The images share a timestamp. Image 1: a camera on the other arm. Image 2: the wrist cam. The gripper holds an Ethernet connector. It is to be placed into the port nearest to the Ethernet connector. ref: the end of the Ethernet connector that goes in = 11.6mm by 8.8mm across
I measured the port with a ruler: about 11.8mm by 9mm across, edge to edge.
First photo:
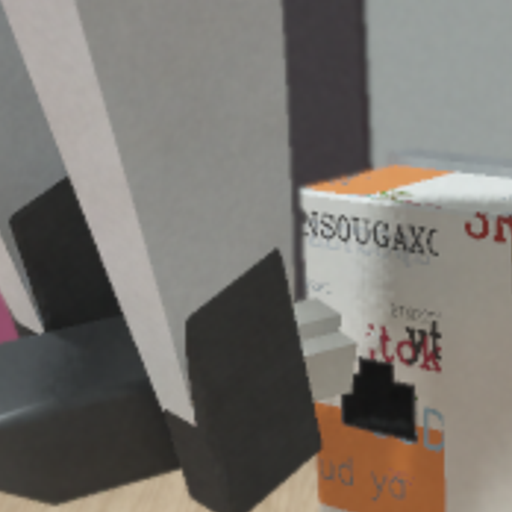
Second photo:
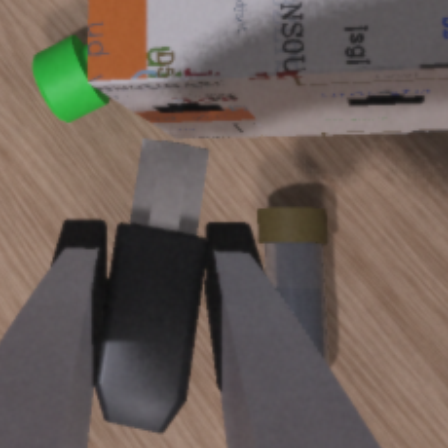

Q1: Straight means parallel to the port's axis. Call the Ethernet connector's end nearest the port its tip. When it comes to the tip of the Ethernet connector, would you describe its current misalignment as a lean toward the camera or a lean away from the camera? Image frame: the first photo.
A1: Toward
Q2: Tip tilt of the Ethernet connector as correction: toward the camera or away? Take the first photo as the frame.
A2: As correction, the tip should be tilted 8° away from the camera.
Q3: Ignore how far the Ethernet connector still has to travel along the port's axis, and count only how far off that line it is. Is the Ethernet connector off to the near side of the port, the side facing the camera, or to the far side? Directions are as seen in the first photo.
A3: near
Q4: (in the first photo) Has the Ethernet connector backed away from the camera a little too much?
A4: No
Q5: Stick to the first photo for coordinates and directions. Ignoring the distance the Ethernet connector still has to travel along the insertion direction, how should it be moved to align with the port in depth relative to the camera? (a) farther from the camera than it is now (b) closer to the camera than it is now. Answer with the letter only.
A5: a
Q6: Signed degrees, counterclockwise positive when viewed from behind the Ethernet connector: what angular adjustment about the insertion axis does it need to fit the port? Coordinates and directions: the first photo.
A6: +14
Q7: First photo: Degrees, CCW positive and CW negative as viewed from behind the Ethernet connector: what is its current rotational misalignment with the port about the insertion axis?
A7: -14°
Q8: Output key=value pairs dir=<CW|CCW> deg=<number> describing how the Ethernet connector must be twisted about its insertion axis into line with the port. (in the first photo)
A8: dir=CCW deg=14
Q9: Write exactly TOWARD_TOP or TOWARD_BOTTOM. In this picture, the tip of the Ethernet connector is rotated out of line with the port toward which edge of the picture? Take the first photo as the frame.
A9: TOWARD_BOTTOM
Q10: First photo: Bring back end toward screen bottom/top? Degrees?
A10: Toward screen bottom, 4°
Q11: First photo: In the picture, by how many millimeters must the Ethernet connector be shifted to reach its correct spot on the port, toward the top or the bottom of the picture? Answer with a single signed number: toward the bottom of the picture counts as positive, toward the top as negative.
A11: +9 mm
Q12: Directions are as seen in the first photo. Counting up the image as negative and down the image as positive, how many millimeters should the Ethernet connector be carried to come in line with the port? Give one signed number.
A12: +9 mm
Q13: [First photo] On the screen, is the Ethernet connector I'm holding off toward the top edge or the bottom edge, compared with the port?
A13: top
